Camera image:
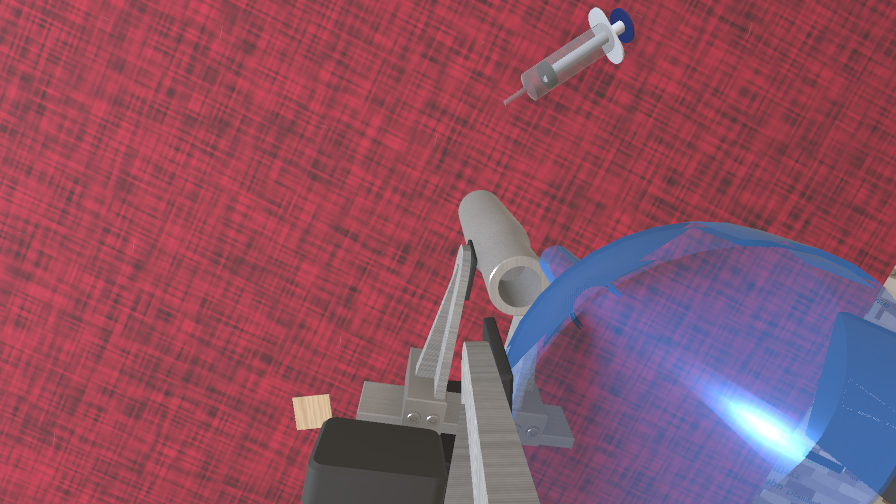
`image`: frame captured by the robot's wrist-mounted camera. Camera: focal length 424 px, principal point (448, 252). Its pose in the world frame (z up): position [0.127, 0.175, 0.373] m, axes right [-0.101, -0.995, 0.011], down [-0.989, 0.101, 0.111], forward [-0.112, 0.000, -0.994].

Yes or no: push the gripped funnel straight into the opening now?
No. Move the gripped funnel 10.4 mm left and 9.6 mm down in the image. Then guide it straight in.
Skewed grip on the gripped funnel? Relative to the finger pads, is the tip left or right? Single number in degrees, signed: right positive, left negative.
1
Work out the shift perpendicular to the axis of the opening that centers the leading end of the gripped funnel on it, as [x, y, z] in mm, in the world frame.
[-8.4, 11.3, -1.5]
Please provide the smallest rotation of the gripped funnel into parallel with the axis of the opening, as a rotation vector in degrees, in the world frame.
[1, 0, 0]
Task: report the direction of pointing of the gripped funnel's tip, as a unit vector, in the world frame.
[0.17, -0.01, -0.99]
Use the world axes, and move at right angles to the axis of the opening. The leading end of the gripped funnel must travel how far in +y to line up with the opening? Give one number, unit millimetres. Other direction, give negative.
11.3
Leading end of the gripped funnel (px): (555, 260)
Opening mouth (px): (520, 287)
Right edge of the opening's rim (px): (542, 286)
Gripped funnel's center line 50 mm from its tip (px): (620, 334)
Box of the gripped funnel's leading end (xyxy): [539, 245, 571, 276]
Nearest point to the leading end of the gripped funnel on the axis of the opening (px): (521, 289)
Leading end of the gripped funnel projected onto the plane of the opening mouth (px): (553, 258)
